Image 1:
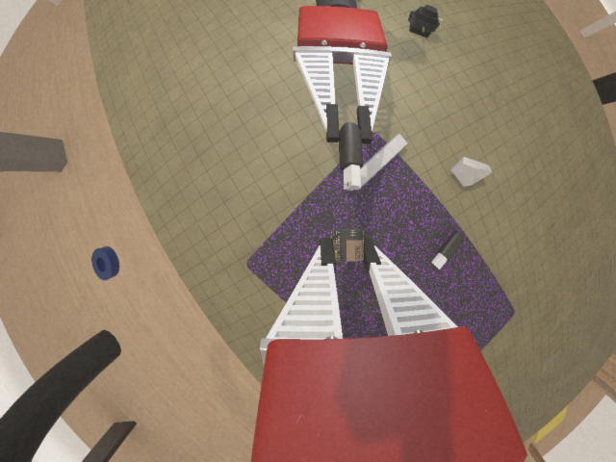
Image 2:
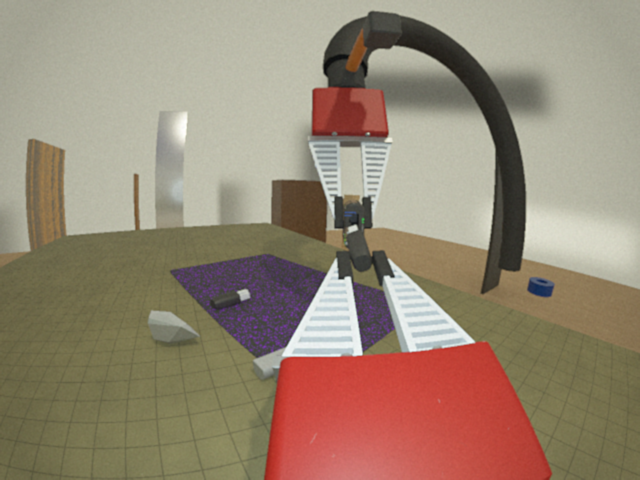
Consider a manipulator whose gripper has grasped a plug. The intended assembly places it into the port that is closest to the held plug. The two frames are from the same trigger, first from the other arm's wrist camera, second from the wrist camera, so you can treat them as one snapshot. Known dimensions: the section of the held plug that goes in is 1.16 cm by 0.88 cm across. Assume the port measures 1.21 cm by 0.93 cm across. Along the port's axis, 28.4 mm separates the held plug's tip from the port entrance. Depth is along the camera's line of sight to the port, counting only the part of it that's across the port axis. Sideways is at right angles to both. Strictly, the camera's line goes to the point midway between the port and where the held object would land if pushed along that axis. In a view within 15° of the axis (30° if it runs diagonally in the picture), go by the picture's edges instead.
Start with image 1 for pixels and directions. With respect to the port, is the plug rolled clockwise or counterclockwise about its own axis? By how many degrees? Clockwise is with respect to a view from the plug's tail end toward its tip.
21 degrees counterclockwise
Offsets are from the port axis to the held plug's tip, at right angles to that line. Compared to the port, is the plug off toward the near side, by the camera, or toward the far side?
Toward the far side, 3 mm.
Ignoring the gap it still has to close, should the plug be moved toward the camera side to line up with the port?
Yes
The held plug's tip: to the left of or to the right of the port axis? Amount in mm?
4 mm right
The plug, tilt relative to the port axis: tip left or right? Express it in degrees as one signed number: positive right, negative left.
+1
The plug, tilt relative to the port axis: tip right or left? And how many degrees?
1 degree right
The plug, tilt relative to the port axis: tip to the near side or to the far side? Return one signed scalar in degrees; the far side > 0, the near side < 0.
-6
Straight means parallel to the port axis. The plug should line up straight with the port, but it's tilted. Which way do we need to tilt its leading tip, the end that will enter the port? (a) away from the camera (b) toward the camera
a
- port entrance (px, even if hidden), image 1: [347, 229]
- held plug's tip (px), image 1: [352, 187]
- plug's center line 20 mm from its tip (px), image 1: [351, 161]
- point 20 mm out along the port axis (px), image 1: [347, 199]
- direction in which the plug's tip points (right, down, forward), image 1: [-0.01, 0.99, -0.13]
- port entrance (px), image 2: [355, 220]
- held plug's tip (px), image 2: [354, 232]
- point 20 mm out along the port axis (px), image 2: [357, 226]
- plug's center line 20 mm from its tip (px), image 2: [357, 243]
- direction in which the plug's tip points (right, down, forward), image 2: [0.01, -0.44, 0.90]
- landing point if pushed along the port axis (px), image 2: [350, 222]
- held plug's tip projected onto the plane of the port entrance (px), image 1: [352, 229]
